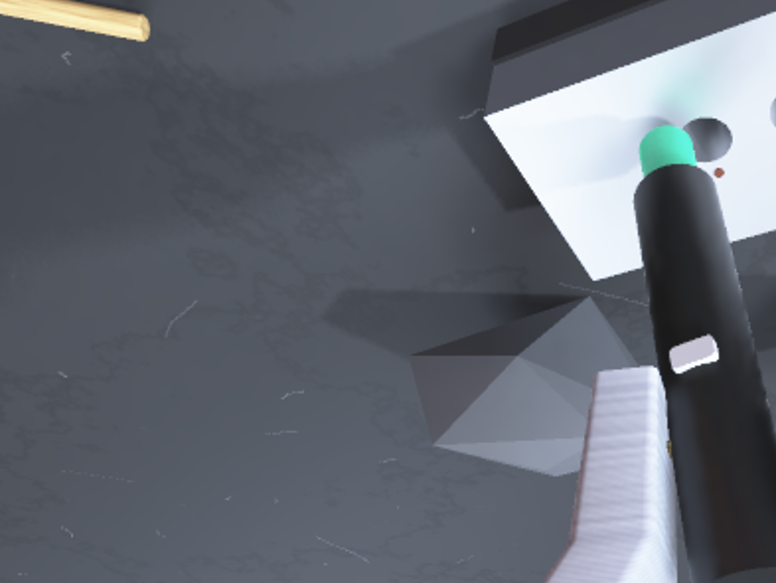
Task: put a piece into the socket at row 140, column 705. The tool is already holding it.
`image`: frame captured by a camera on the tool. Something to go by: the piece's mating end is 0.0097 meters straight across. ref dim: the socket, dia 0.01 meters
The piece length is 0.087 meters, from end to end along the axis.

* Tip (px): (665,147)
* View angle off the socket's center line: 37.9 degrees
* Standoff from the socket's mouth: 3.3 mm
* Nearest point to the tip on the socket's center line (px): (705,152)
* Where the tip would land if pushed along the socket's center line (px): (665,135)

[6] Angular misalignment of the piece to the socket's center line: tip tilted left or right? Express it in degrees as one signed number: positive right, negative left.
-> -7.2

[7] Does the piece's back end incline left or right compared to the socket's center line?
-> Right

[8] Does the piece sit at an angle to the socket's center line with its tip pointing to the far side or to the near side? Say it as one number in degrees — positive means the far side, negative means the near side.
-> 1.2

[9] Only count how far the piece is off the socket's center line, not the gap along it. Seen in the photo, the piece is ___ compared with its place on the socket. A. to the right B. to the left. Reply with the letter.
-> B

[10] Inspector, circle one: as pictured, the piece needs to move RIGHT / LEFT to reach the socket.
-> Right

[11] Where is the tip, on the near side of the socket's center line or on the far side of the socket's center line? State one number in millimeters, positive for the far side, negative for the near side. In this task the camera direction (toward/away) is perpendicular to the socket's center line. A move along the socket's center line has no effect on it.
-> -1.2

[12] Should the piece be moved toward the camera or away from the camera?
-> away from the camera
